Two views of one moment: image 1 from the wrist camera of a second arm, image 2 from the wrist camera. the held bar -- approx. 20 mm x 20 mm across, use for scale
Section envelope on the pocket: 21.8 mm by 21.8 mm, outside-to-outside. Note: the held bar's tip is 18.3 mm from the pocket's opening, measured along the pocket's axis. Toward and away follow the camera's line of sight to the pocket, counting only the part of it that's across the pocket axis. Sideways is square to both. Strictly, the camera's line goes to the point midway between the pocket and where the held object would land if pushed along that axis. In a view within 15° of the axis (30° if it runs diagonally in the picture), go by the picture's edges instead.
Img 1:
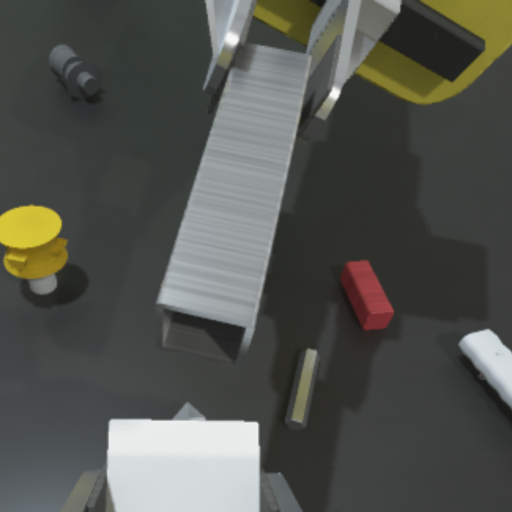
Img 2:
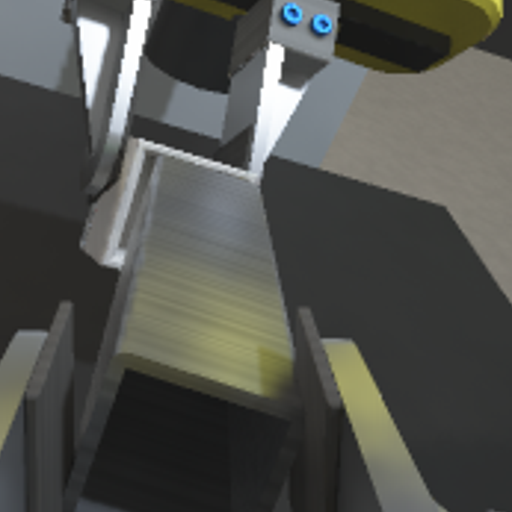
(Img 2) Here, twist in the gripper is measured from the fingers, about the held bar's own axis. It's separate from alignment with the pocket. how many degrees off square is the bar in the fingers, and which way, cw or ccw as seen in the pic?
18° cw
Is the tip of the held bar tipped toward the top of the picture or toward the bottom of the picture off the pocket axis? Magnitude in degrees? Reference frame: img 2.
16° up
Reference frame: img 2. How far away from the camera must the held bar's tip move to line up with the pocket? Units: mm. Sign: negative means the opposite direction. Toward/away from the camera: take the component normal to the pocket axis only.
3.6
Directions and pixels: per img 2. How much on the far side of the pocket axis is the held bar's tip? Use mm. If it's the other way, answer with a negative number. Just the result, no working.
-3.6
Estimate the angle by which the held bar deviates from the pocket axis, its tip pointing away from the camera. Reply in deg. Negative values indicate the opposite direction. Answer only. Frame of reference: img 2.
11
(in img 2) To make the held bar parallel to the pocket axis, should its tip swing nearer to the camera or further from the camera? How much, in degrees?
11° nearer
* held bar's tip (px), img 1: (201, 338)
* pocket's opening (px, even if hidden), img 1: (183, 425)
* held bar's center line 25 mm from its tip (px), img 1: (225, 246)
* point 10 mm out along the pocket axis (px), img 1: (184, 378)
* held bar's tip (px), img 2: (193, 218)
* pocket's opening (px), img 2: (181, 219)
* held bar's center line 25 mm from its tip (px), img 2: (190, 264)
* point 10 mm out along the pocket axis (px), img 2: (194, 226)
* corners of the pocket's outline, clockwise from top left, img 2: (147, 154), (244, 183), (214, 283), (116, 256)
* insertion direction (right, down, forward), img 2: [-0.24, -0.06, 0.97]
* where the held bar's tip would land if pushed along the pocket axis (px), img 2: (168, 207)
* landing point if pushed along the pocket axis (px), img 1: (200, 425)
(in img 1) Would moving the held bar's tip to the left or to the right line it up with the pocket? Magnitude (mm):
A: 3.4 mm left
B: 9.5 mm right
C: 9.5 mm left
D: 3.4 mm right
A
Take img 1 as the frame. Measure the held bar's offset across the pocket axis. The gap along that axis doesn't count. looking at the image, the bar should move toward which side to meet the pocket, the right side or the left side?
the left side
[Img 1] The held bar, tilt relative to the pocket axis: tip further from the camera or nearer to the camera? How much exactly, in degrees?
15° nearer
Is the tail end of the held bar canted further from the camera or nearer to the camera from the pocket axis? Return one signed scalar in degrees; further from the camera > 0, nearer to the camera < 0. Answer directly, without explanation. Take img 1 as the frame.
15
